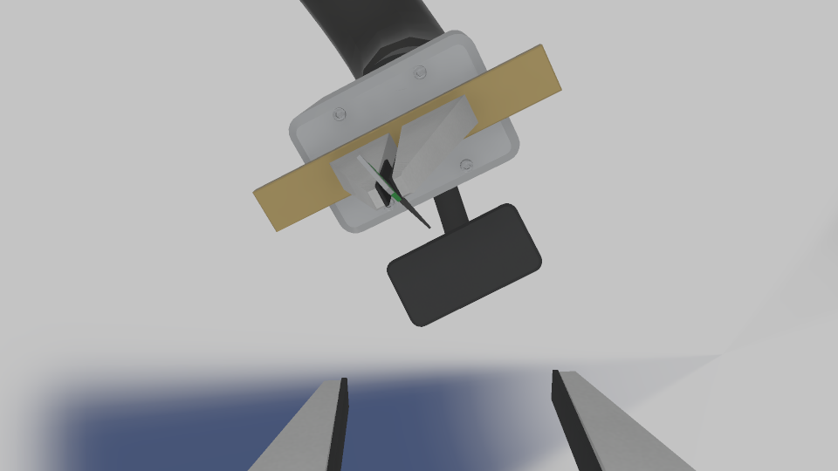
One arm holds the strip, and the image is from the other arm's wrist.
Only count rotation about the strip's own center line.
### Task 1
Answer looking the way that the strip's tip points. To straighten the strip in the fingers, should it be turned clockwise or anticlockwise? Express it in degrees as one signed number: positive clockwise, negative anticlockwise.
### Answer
-18

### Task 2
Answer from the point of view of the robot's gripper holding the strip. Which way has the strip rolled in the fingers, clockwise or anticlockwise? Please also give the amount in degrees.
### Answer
Clockwise, 18°

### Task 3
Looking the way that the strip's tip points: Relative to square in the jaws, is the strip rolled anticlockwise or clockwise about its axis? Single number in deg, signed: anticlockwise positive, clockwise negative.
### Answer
-18

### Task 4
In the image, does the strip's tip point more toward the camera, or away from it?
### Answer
Toward
